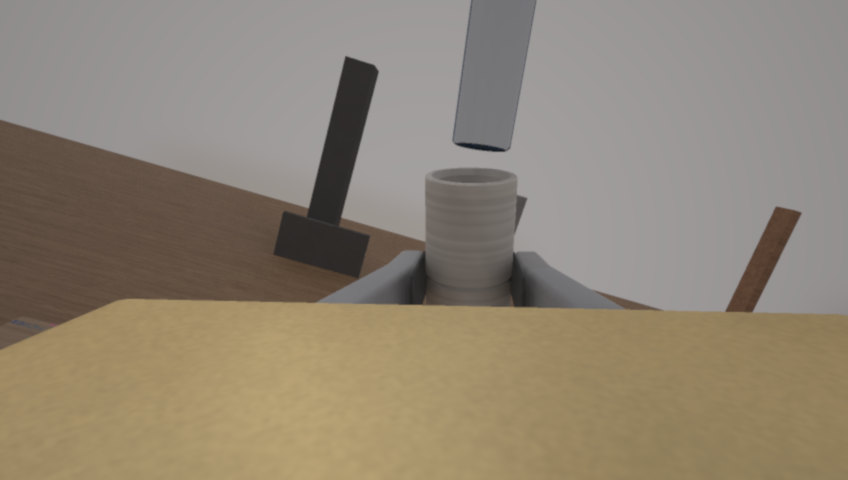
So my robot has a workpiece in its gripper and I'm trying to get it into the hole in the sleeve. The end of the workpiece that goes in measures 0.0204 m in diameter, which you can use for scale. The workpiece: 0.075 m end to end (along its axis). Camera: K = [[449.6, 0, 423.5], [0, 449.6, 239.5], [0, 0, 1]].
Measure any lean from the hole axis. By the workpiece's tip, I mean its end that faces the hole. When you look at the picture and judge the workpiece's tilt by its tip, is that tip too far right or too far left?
The tip is too far left.
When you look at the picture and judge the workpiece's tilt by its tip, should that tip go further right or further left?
The tip should go further right.
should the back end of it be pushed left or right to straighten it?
left
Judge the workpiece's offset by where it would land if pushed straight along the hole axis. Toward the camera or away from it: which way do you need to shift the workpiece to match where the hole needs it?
Toward
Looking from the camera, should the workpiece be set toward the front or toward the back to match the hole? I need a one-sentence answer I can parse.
It should be set toward the front.
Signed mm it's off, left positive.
-3.0 mm
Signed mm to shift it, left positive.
3.0 mm
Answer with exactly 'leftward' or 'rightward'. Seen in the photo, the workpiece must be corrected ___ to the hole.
leftward
